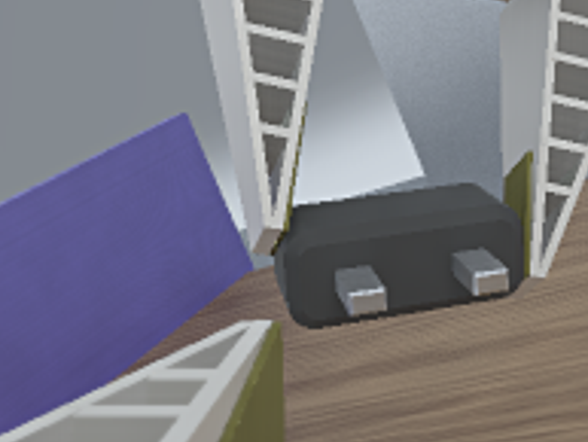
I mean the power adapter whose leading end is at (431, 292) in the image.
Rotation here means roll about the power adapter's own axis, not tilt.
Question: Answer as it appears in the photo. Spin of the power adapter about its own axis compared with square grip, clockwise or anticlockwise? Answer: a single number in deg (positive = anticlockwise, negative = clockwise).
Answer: 18
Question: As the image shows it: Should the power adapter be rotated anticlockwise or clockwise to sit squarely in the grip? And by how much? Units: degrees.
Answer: clockwise, 18 degrees
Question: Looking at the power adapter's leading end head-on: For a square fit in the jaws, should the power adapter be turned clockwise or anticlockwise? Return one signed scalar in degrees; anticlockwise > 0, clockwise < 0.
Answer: -18
